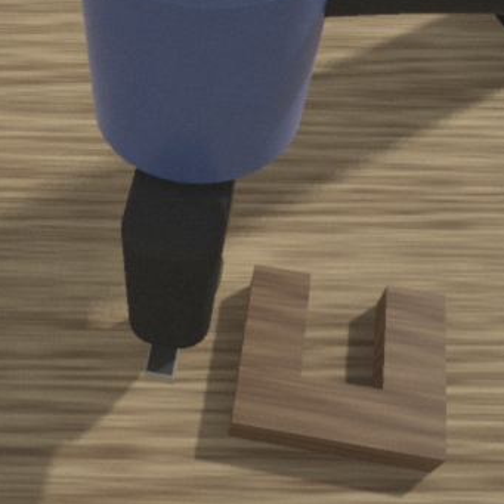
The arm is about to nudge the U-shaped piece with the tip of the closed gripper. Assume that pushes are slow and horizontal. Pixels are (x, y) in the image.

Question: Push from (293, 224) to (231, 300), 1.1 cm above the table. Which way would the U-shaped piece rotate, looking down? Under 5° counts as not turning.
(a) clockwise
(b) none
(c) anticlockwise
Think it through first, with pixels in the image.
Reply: In the image, it goes mostly down.
The center of mass is at (338, 373).
The push's line passes left of the center of mass.
Pushing down, left of the center of mass, turns it counterclockwise.
Answer: c
